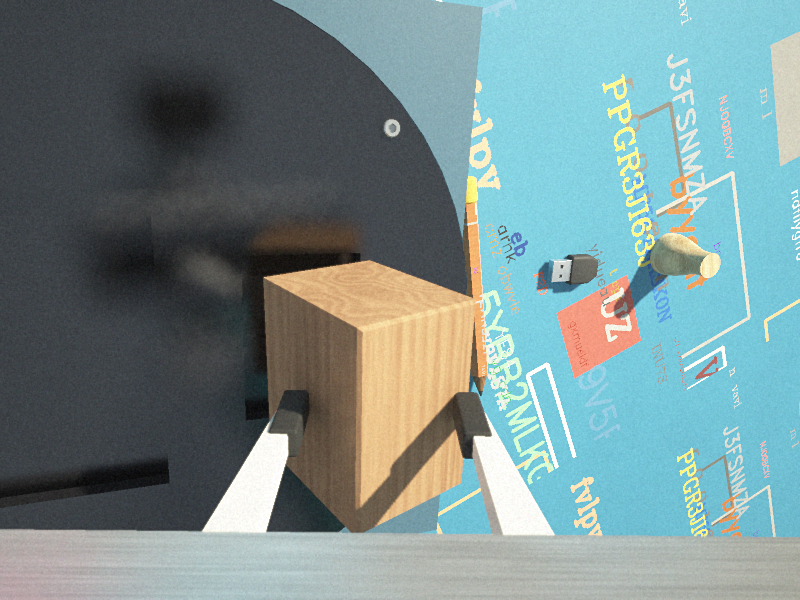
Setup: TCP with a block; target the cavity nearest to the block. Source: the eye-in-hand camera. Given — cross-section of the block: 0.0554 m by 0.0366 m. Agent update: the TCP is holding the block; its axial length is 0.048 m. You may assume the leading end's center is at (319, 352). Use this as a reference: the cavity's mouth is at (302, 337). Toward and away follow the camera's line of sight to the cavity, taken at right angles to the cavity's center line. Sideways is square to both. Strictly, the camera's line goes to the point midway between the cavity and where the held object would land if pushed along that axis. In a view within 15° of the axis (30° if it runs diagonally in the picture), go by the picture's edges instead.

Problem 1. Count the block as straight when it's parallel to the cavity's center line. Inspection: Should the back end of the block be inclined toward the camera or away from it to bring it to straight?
The back end should be inclined 9° toward the camera.

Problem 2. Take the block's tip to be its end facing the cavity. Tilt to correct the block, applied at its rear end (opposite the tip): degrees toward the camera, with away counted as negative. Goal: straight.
9°

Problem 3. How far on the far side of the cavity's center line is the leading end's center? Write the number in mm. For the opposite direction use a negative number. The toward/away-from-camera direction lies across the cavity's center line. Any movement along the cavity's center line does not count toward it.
1.4

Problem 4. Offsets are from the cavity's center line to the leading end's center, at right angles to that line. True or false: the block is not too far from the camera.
False

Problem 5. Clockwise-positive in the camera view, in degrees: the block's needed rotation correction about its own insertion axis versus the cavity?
2°

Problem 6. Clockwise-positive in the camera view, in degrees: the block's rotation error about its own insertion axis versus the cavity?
-2°
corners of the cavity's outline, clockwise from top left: (241, 255), (360, 252), (355, 407), (245, 420)
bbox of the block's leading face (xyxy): [265, 262, 365, 444]
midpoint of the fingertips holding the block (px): (381, 402)
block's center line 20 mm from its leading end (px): (354, 375)
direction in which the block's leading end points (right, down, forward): [-0.61, -0.25, 0.75]
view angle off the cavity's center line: 24 degrees
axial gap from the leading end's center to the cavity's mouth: 13.5 mm
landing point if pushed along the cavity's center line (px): (311, 337)
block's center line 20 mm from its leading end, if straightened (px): (334, 379)
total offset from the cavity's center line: 2.9 mm
